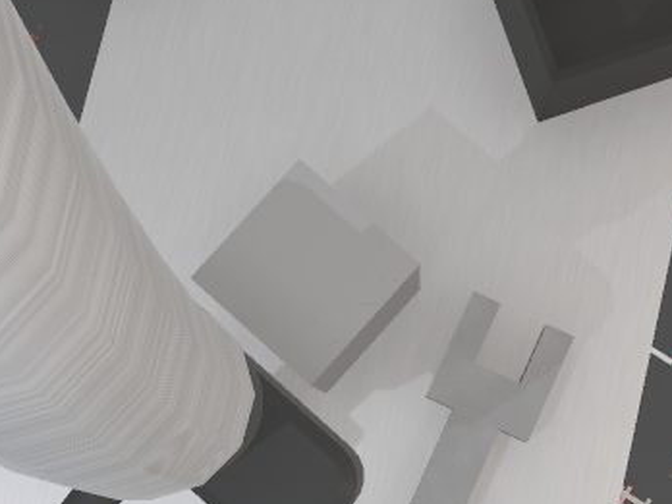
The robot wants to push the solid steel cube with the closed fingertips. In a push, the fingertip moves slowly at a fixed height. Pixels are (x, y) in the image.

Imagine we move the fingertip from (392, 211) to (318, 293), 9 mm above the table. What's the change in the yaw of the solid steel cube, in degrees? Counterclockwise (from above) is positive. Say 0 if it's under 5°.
0
